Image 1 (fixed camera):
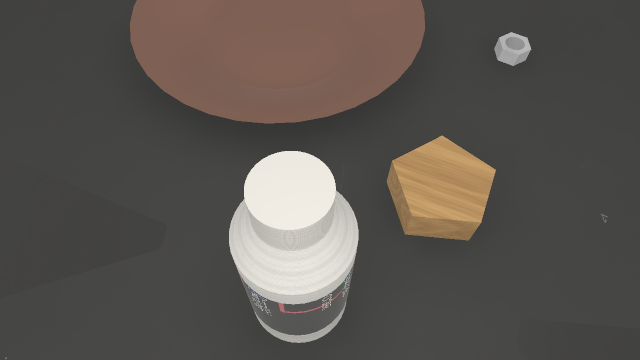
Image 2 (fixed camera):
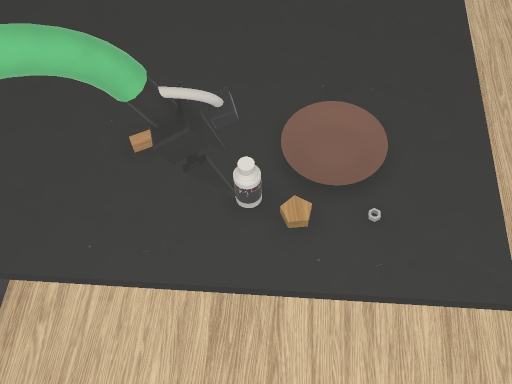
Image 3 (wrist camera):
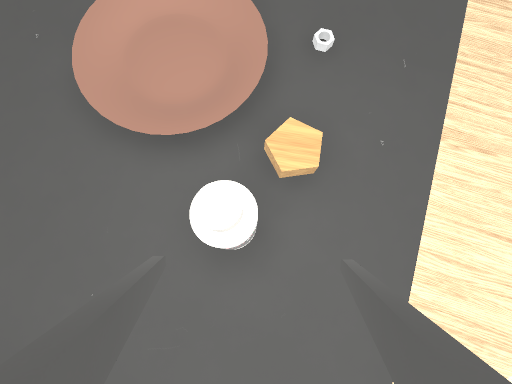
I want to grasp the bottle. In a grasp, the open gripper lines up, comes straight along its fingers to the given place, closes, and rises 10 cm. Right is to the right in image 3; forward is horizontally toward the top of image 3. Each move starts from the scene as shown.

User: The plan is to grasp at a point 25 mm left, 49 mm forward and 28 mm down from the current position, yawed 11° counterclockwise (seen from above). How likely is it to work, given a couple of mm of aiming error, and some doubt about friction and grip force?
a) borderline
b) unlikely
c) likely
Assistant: a

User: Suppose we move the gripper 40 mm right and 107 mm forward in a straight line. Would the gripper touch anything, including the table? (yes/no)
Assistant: no

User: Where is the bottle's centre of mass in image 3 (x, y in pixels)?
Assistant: [227, 218]

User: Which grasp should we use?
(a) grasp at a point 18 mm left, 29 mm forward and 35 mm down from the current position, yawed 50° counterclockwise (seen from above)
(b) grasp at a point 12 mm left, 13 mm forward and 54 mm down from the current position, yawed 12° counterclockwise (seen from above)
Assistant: (a)

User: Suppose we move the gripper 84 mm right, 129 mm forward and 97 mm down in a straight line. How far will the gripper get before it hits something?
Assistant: About 30 mm

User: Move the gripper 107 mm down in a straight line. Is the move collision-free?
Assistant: Yes
